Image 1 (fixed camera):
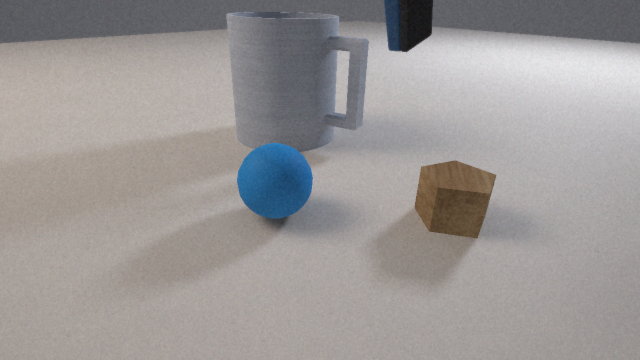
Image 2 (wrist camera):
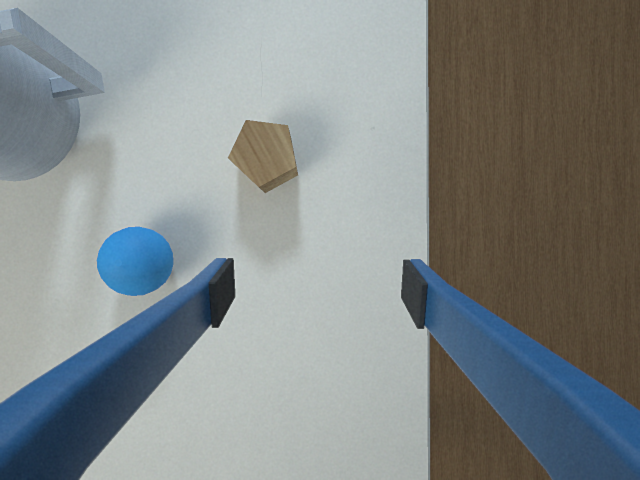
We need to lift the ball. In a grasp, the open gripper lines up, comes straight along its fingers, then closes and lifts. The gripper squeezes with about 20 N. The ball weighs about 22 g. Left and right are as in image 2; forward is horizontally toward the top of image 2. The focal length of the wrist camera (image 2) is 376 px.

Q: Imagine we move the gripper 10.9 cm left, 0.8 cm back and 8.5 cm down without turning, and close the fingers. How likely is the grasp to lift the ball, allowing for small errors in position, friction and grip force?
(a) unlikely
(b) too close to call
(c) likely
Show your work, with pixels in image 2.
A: Open fingertips: [87, 277] and [193, 278]
Their height above the table: 1.4 cm
Way in: clear.
The fingers overlap it by 2.3 cm from their tips.
Width at the pads: 3.9 cm
Once gripped, the pads press on it about 15° from head-on.
Weight: about 22 g
Center of mass: [136, 261]
The pads can hold that.
Answer: c

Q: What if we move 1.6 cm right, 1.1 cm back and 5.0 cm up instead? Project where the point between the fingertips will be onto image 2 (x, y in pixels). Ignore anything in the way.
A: [379, 340]

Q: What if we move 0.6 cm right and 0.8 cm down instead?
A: [333, 276]

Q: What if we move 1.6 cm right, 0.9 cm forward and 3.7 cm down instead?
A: [350, 252]

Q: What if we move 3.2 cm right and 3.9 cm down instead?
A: [382, 270]
